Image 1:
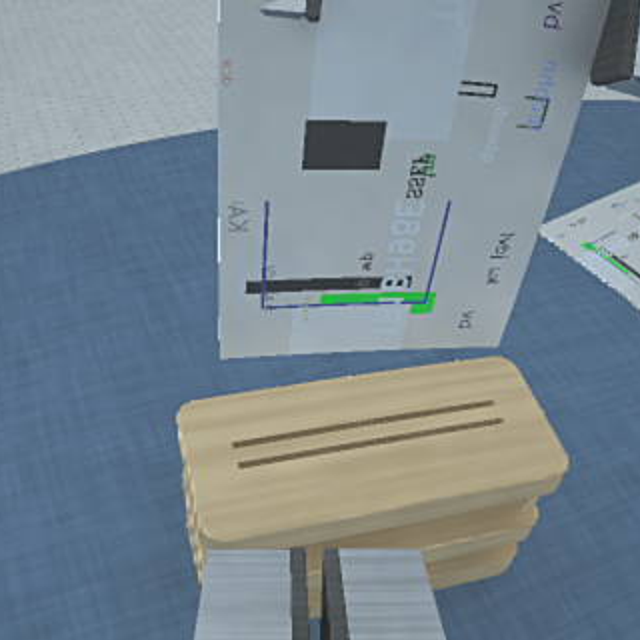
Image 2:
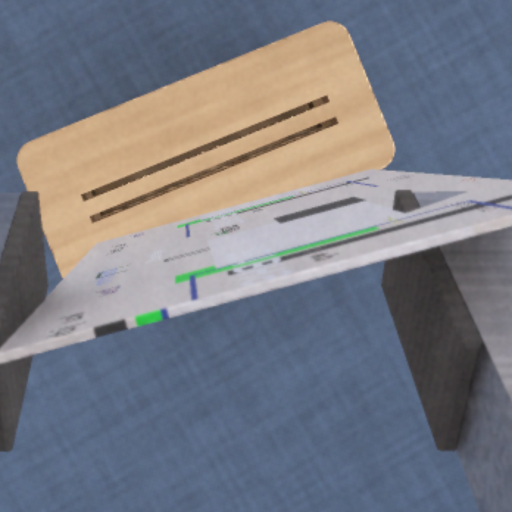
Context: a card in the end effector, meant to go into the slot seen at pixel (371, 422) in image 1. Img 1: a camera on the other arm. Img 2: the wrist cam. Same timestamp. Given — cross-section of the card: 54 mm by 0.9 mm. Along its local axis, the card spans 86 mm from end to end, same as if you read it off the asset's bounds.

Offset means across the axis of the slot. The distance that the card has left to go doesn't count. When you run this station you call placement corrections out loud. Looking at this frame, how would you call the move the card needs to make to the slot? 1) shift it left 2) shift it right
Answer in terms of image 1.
2

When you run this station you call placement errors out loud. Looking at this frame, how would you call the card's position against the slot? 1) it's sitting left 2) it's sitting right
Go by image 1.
1

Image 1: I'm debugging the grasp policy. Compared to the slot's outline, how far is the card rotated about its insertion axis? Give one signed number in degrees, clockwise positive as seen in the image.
6.9°

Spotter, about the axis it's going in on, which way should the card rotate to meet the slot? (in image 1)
Counterclockwise

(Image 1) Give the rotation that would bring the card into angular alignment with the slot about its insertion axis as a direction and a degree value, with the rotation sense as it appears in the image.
anticlockwise 6.9 deg

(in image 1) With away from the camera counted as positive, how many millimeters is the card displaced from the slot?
6.7 mm

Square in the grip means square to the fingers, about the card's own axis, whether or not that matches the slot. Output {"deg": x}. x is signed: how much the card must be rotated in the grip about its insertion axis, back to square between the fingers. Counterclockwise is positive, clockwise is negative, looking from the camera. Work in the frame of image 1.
{"deg": -14.9}

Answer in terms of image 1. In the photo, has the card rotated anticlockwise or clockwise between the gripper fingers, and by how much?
It has rotated 14.9° anticlockwise between the fingers.

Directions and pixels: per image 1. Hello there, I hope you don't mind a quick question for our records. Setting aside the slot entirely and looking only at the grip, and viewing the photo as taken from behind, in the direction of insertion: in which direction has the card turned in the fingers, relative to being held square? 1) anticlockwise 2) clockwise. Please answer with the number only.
1
